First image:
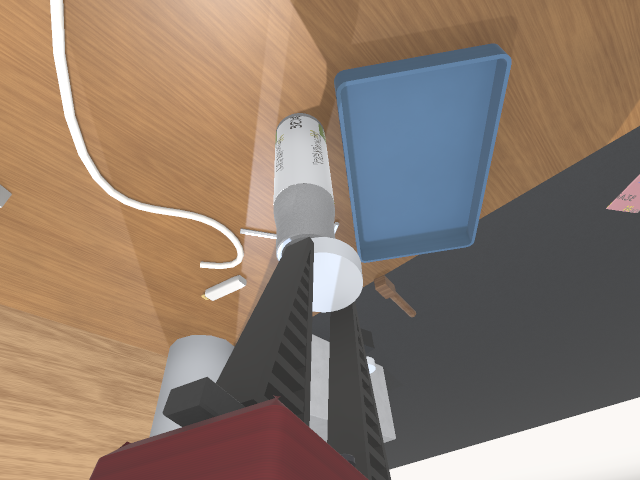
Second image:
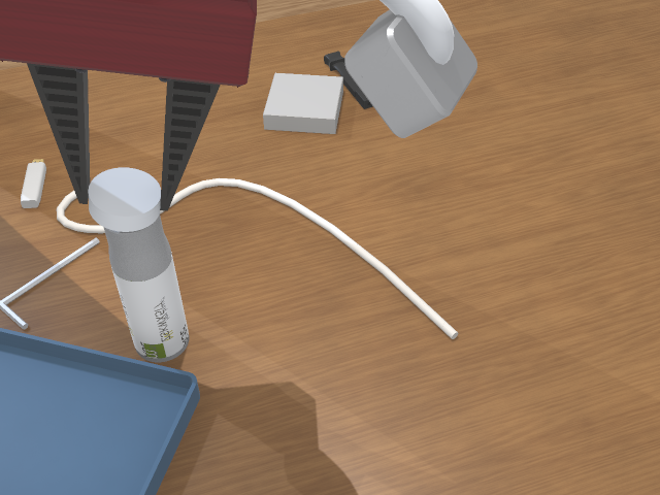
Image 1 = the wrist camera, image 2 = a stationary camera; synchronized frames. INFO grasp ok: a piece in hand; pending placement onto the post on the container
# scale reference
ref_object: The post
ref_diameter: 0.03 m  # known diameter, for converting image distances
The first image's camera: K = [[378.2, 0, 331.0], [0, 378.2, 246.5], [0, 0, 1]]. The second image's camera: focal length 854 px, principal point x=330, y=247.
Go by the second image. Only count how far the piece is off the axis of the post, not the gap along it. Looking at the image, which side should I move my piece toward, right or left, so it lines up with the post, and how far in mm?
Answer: Right, 1.7 mm
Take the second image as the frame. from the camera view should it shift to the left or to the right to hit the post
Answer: to the right
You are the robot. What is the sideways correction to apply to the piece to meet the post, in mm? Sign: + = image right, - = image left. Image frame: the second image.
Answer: +1.7 mm
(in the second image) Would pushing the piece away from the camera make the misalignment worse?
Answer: No
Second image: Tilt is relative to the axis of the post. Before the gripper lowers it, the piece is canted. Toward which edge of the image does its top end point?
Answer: Right
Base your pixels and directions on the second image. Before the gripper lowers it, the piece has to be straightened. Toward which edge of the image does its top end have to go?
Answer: Left
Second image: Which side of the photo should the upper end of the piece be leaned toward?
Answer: The left.
